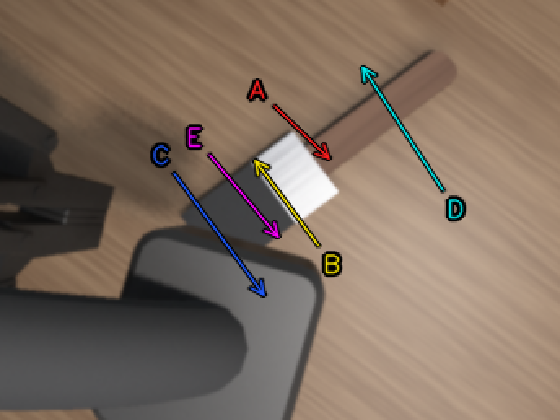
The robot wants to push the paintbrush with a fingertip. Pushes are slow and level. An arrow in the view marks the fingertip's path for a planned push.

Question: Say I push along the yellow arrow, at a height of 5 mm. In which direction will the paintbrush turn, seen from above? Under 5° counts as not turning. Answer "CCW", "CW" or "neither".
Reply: CW
